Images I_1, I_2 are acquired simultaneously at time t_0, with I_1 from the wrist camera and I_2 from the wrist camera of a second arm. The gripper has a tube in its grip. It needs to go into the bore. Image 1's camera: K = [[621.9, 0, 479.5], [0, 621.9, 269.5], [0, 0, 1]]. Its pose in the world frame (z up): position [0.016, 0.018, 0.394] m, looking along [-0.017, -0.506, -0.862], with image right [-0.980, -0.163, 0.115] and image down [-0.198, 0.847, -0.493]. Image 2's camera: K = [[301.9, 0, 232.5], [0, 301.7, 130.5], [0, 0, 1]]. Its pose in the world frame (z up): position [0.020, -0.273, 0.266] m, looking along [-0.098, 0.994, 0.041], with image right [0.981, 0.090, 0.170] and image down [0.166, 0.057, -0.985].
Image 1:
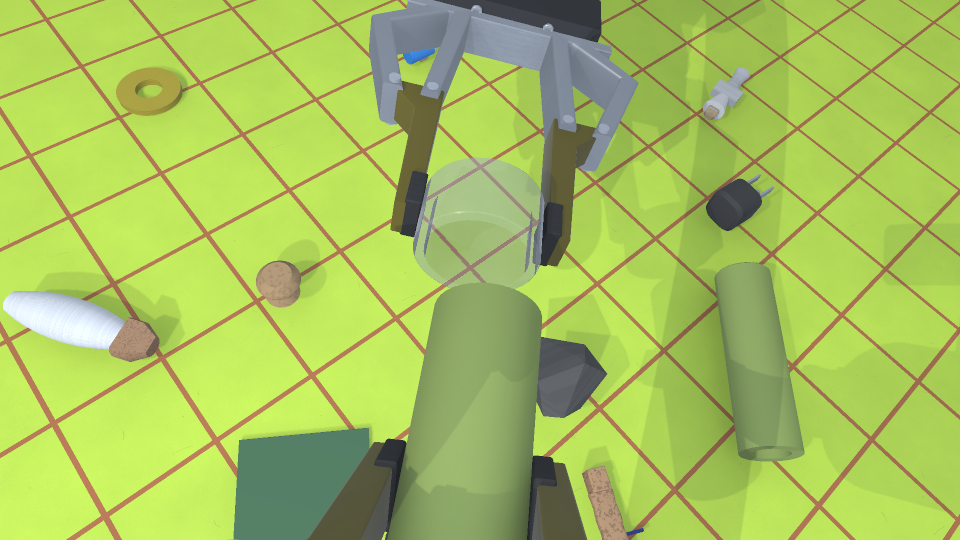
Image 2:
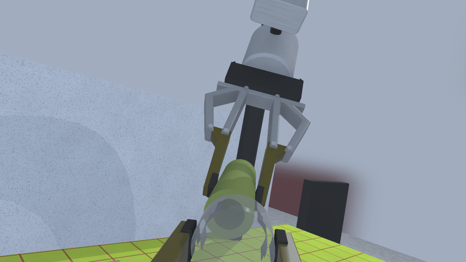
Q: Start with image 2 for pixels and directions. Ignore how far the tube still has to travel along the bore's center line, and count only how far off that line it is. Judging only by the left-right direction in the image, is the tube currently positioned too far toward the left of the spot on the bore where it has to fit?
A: Yes
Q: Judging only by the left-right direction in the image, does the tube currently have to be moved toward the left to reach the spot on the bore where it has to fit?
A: No
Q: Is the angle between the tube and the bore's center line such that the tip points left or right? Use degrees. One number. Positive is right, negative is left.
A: -1
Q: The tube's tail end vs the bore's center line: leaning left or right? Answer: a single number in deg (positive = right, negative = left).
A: 1
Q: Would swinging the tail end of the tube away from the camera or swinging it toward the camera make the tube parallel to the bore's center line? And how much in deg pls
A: 0 degrees
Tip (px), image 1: (487, 315)
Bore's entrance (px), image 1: (476, 256)
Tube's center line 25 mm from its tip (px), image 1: (478, 386)
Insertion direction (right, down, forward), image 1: [0.11, -0.78, 0.62]
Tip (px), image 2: (228, 214)
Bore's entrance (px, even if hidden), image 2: (235, 229)
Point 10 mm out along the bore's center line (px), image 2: (236, 223)
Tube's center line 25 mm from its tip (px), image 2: (232, 202)
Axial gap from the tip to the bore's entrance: 2.28 cm
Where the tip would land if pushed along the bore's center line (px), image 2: (225, 228)
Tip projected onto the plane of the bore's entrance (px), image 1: (494, 260)
